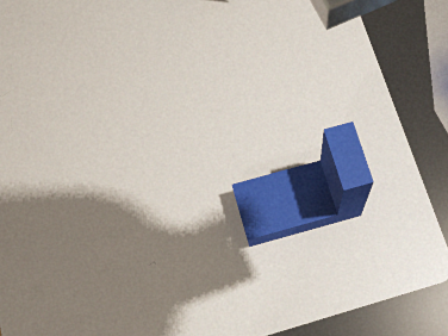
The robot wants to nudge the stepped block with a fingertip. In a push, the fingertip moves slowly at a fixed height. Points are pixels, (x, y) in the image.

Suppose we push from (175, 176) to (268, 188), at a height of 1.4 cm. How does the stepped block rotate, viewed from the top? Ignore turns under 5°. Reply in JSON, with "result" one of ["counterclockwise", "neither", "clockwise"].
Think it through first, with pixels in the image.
In the image, it goes mostly right.
The center of mass is at (313, 190).
The push's line passes through the center of mass.
Pushing right, through the center of mass, slides it with almost no turn.
Answer: {"result": "neither"}
